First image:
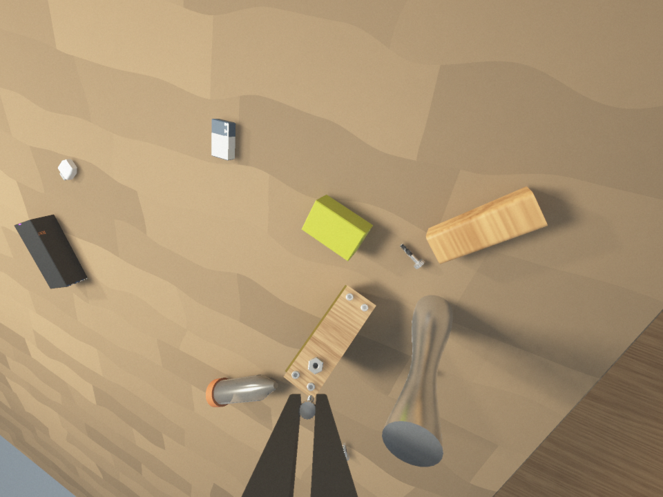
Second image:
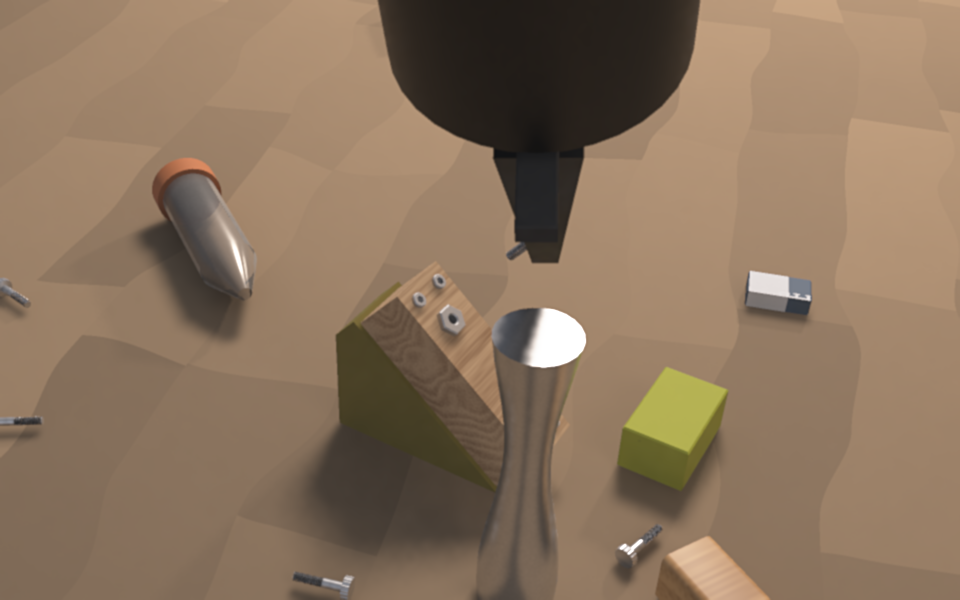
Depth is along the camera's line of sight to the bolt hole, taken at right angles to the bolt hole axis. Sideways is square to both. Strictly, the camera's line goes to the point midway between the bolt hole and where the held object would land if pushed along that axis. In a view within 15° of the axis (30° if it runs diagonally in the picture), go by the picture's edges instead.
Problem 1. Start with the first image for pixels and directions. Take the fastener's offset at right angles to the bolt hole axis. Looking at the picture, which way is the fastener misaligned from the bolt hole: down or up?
Down
